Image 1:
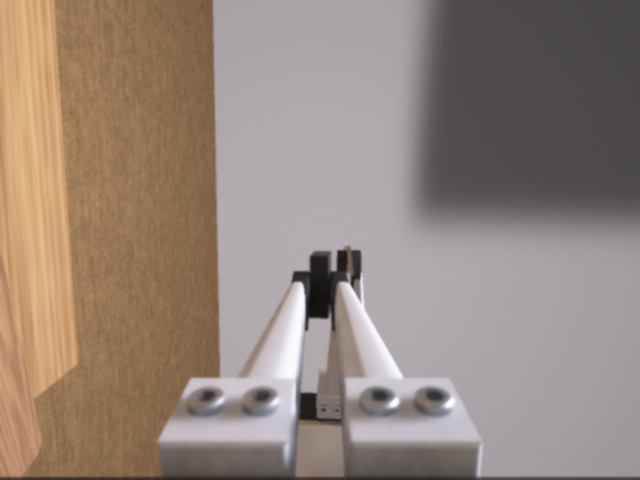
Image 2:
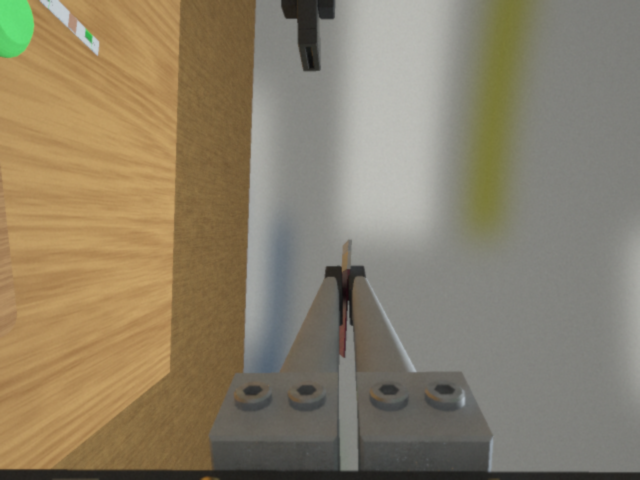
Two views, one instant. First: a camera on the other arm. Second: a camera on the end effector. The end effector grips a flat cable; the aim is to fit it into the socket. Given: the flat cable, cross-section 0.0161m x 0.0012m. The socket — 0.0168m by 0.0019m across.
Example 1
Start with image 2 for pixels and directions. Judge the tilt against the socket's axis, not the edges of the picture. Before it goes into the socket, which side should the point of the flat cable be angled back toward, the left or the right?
It should be angled back toward the left.

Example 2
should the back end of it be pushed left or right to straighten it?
right

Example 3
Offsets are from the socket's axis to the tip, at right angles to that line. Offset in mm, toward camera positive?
-1.2 mm

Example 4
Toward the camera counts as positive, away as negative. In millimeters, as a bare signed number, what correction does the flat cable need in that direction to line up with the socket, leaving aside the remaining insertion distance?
1.2

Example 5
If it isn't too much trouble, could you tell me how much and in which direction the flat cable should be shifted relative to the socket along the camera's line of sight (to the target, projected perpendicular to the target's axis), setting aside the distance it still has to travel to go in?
1.2 mm toward the camera

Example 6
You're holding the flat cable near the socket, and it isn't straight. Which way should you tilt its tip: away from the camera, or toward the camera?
toward

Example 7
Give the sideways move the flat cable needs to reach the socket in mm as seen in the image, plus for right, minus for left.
-12.1 mm

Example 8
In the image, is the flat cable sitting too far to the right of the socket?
Yes
